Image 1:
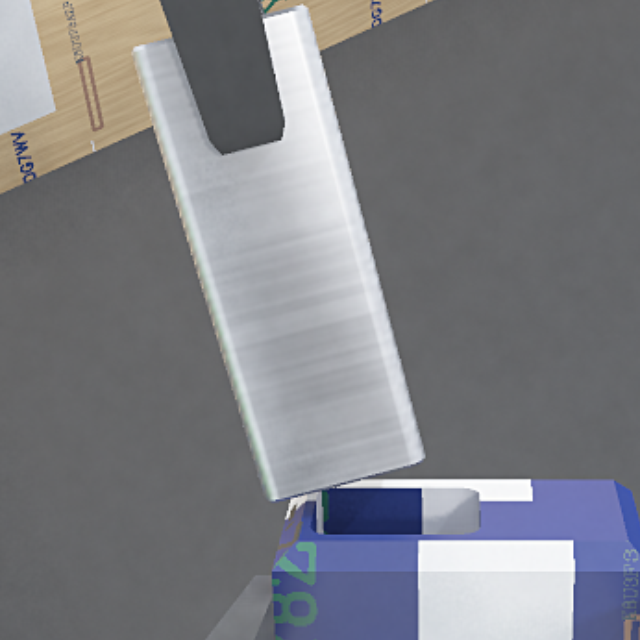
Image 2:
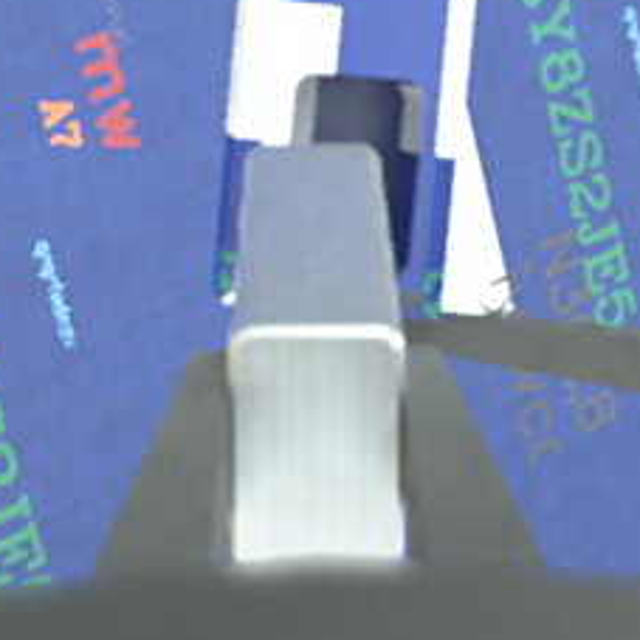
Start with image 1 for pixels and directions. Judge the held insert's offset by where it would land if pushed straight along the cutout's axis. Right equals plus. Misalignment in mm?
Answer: -5.7 mm
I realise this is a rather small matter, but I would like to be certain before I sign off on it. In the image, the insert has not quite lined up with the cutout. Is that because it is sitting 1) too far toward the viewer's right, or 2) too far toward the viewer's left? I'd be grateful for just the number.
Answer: 2
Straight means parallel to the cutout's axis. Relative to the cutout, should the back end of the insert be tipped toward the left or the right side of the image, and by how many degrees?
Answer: Toward the right side, 13 degrees
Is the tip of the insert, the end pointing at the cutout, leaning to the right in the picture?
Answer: Yes
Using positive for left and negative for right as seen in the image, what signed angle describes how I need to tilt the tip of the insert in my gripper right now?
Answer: 13°
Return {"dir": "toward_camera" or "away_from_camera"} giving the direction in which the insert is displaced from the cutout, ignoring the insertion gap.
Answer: {"dir": "away_from_camera"}
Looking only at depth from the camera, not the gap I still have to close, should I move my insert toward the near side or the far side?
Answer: Toward the near side.
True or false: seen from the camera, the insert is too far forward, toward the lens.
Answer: False
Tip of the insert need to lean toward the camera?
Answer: No
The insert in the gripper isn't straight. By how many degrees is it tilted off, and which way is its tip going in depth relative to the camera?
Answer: 6°, tip toward the camera
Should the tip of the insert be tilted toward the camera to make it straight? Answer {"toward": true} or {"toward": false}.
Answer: {"toward": false}
